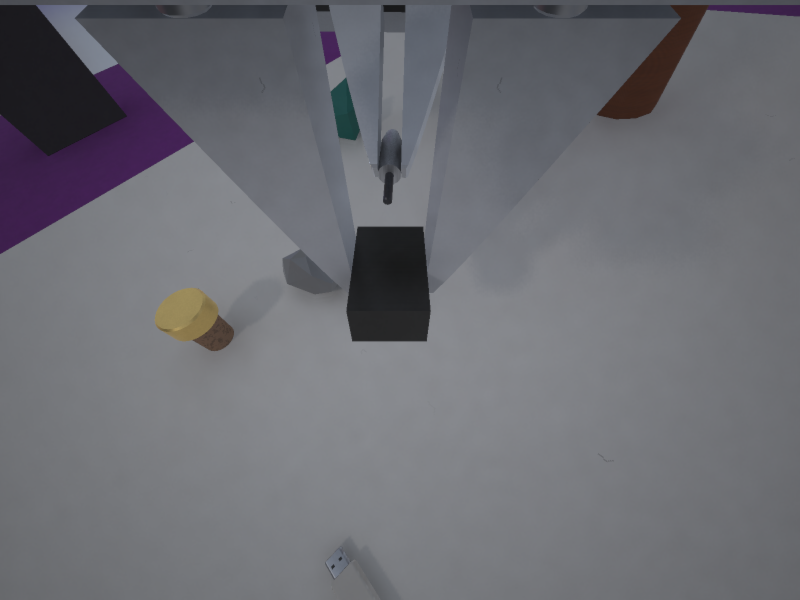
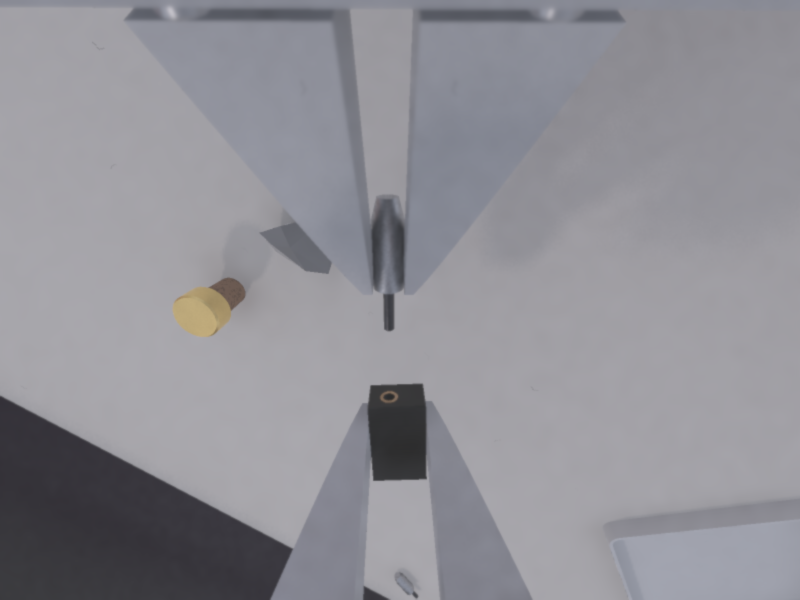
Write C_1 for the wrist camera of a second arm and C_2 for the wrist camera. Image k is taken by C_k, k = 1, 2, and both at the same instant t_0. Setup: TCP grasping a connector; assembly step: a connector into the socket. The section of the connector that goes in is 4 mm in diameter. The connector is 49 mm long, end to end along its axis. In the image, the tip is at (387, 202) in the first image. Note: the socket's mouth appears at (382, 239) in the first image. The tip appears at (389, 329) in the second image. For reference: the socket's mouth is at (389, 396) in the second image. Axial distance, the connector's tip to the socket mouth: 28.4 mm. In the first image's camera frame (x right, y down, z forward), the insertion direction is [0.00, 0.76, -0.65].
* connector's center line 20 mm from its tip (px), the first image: (389, 172)
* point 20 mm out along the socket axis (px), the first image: (383, 207)
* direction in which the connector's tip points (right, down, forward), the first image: [-0.04, 0.85, -0.52]
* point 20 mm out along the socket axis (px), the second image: (386, 352)
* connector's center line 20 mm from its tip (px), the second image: (388, 281)
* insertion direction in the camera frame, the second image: [0.04, 0.94, 0.33]
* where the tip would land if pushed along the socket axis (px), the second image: (392, 392)
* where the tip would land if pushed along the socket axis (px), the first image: (385, 245)
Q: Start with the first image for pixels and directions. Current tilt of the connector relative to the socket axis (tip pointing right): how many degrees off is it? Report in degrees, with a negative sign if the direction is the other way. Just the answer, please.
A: -2
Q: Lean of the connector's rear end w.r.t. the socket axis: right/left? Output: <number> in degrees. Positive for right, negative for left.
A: 2
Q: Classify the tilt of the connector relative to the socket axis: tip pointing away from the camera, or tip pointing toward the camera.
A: away
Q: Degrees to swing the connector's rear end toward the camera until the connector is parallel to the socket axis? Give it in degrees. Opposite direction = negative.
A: -9
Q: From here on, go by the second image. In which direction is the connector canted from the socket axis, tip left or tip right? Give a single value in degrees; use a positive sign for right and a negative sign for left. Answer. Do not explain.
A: -2
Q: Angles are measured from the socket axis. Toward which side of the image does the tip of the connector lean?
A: Left
